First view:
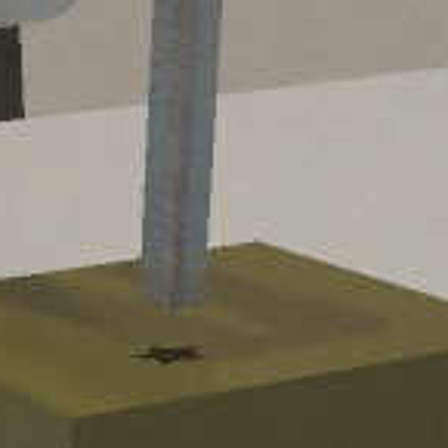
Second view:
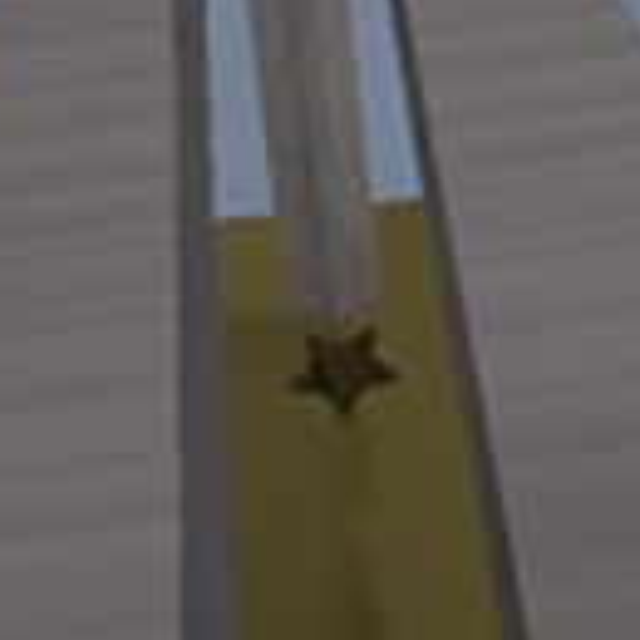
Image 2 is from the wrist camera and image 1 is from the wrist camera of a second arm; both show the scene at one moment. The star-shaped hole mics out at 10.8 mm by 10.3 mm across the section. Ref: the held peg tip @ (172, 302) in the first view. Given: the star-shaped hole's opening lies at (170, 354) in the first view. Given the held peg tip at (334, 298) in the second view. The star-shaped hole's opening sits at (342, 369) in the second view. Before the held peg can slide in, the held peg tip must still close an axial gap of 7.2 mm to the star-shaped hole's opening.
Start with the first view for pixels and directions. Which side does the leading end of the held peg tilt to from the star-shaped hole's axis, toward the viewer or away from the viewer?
Away
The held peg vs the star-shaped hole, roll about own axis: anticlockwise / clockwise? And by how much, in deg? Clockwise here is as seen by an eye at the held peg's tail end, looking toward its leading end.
Anticlockwise, 3°
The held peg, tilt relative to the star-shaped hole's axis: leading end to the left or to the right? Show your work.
Leading end at (172, 302)
30 mm back along its center line: (184, 79)
If it were straight, that would be at (165, 73)
The difference has a component of 18.2 px to the right
At about 7.81 px/mm, that's 18.2 / 7.81 = 2.3 mm
Its tail end leans asin(2.3 / 30) = 4° that way, so its leading end points to the left
So: Left
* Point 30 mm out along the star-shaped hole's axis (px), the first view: (163, 129)
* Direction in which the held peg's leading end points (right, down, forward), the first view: [-0.04, 0.89, 0.46]
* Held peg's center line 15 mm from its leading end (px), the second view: (315, 145)
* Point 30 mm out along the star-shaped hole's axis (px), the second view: (306, 96)
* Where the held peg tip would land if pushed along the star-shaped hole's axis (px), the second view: (342, 360)
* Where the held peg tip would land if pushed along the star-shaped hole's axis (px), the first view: (173, 355)
